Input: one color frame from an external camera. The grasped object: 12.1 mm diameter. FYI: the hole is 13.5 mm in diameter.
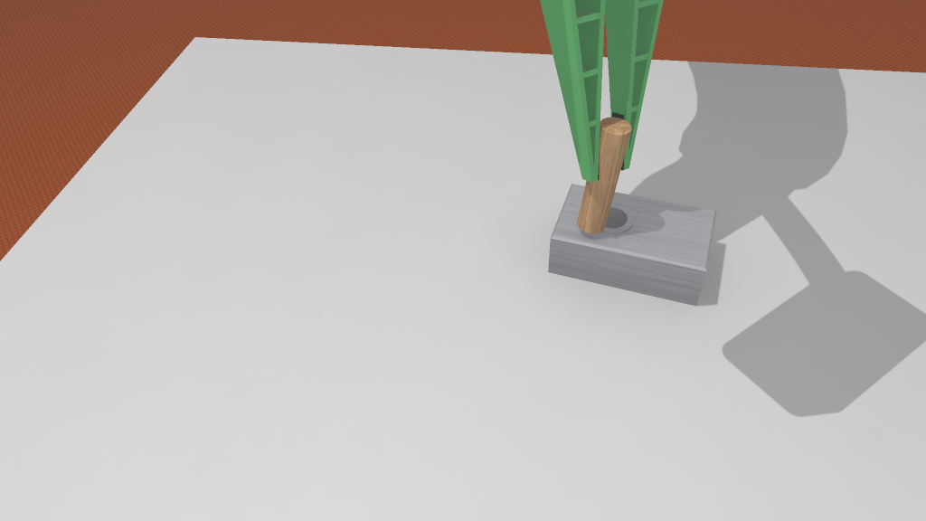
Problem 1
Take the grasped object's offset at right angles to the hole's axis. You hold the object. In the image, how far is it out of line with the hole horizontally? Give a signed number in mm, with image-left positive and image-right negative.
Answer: +8.3 mm

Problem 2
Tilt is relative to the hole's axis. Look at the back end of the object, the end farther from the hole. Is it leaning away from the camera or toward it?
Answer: Away

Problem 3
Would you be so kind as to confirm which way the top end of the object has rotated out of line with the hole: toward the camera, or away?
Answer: Away

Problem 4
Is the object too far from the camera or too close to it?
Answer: Too close to the camera, by 8.0 mm.

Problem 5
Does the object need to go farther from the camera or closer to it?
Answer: Farther from the camera, by 8.0 mm.

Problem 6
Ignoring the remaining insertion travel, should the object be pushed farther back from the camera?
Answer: Yes.

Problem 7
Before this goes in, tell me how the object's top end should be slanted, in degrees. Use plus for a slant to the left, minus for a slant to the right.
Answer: +5°
